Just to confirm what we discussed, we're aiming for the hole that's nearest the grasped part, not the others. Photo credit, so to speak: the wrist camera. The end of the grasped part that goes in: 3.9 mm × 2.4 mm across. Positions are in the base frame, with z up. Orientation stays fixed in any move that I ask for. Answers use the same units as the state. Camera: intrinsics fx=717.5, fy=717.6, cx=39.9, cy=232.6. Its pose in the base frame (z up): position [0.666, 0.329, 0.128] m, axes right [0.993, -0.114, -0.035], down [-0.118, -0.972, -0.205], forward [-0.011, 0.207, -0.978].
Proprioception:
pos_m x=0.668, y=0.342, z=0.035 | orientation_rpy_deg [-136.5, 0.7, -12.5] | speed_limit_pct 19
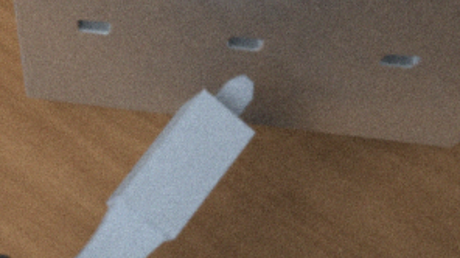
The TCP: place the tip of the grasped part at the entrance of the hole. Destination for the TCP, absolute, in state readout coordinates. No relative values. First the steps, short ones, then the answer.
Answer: Now at x=0.668, y=0.342, z=0.035
Move by x=0.001, y=0.006, z=-0.002
x: 0.668 + 0.001 = 0.669
y: 0.342 + 0.006 = 0.348
z: 0.035 - 0.002 = 0.033
So: x=0.669, y=0.348, z=0.033

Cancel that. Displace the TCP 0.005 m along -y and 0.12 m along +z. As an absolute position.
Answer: x=0.668, y=0.337, z=0.155
